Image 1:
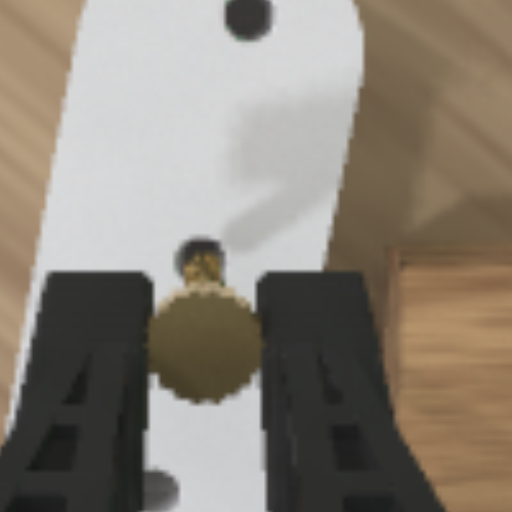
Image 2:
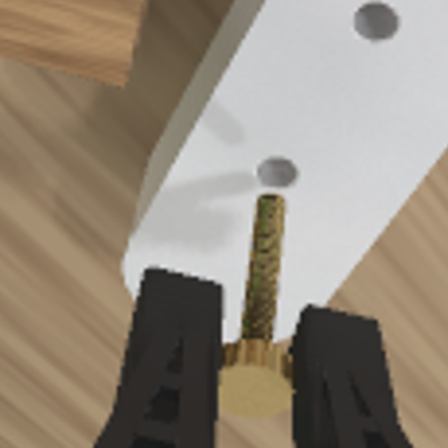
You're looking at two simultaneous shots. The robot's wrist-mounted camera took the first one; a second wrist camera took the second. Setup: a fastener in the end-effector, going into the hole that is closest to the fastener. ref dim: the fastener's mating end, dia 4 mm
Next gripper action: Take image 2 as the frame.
It's lined up and straight, so slide it straight in.
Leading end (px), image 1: (204, 270)
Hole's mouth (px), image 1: (201, 262)
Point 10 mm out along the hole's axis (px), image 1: (201, 280)
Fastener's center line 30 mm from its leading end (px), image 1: (204, 343)
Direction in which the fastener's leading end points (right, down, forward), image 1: [0.00, -0.04, 1.00]
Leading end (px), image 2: (271, 202)
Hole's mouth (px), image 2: (276, 174)
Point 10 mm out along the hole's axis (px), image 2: (271, 224)
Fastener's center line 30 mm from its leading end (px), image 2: (251, 381)
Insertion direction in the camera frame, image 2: [0.08, -0.60, 0.80]
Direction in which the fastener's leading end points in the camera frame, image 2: [0.08, -0.59, 0.80]
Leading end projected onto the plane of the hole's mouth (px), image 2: (274, 175)
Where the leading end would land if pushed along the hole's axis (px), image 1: (204, 260)
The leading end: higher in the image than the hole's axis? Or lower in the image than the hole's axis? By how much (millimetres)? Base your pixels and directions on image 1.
Higher, 0.2 mm
